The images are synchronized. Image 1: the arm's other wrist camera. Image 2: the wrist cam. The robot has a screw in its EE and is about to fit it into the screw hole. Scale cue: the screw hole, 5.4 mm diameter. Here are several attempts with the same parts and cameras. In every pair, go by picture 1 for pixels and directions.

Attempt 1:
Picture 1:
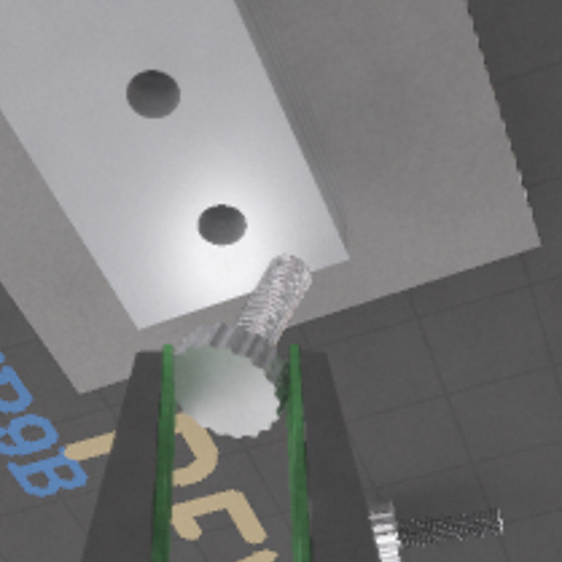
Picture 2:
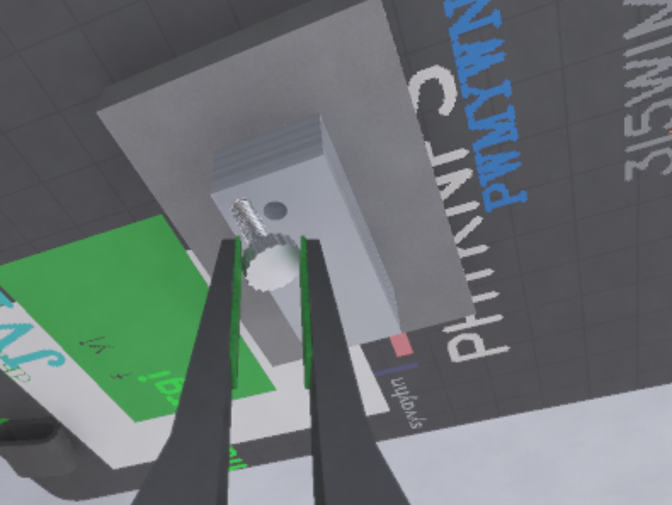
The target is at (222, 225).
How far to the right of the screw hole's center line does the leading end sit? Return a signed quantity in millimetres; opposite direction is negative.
+7
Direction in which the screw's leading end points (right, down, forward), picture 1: [0.36, -0.67, 0.65]

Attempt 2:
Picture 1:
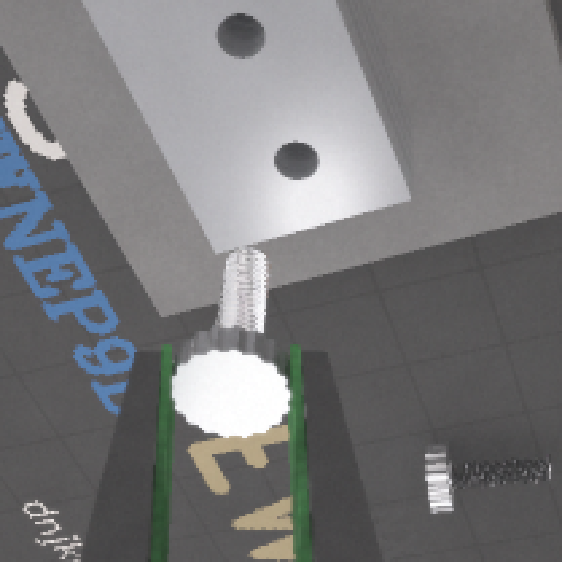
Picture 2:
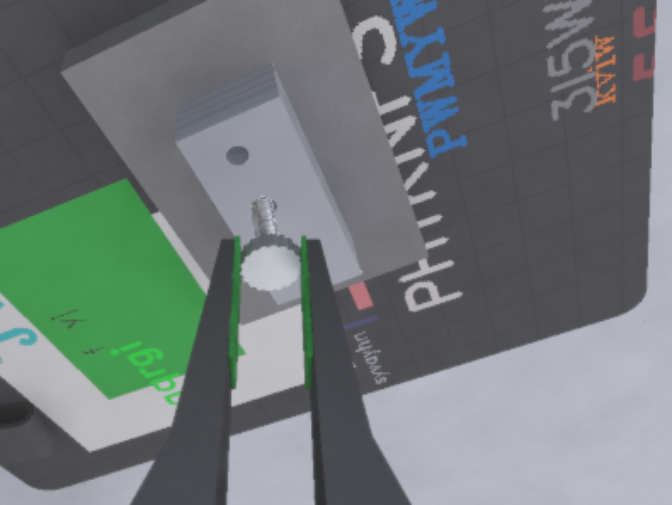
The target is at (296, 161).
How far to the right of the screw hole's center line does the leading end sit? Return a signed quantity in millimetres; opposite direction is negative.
-4
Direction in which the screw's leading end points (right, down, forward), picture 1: [0.10, -0.72, 0.68]

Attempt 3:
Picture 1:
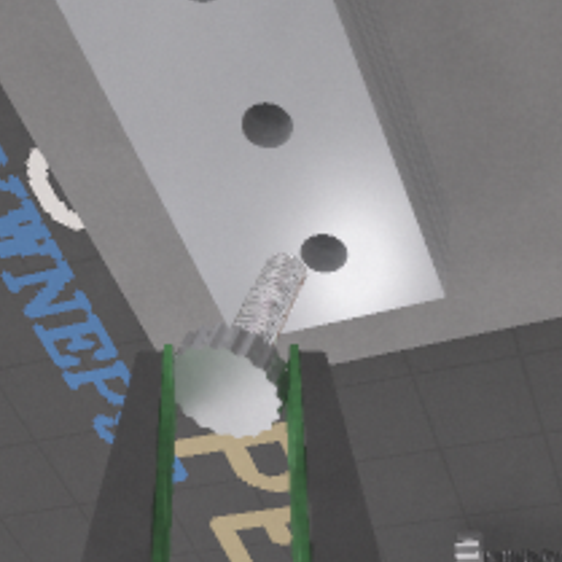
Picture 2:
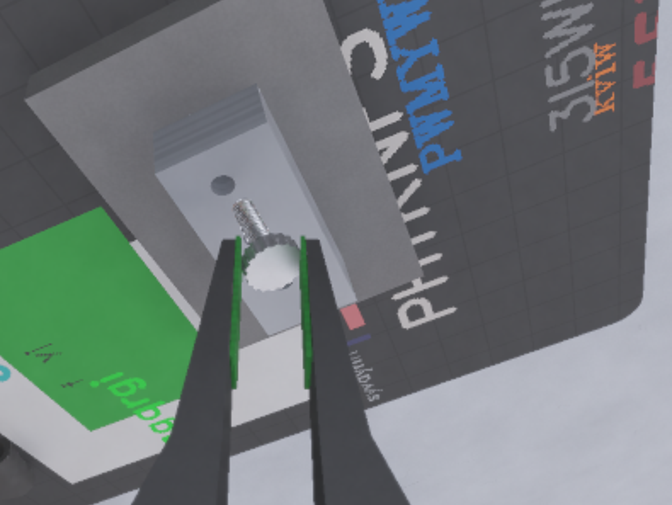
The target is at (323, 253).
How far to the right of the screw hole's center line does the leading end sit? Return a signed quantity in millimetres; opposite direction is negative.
-4
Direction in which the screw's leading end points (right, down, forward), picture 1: [0.33, -0.68, 0.65]

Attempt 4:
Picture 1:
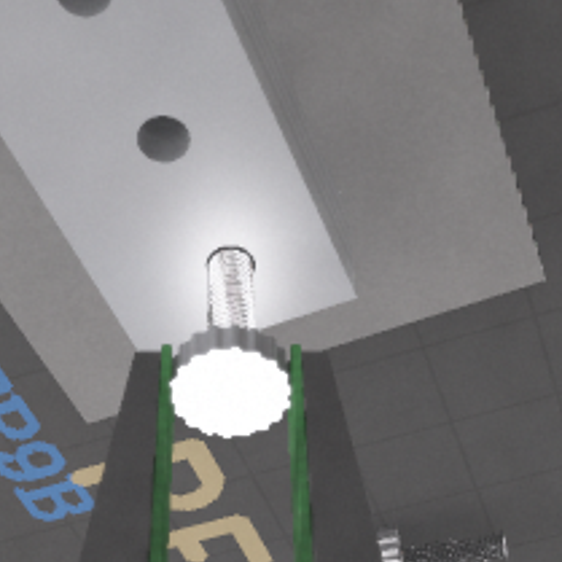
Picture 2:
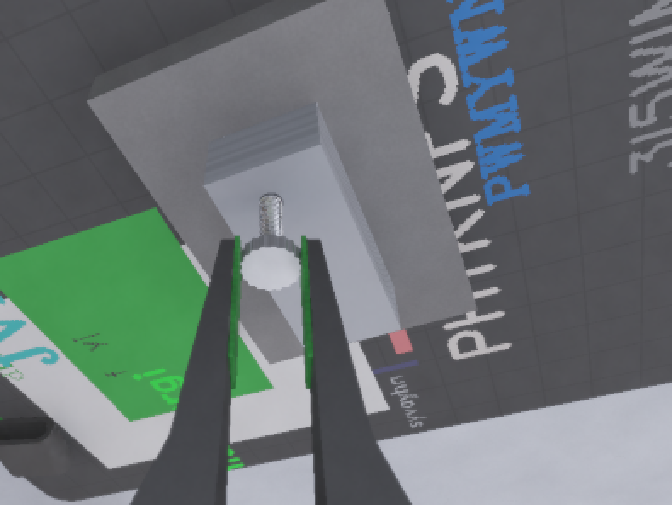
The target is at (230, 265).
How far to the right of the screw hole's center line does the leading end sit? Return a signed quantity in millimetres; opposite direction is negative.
0
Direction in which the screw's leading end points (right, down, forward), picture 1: [0.00, -0.71, 0.70]
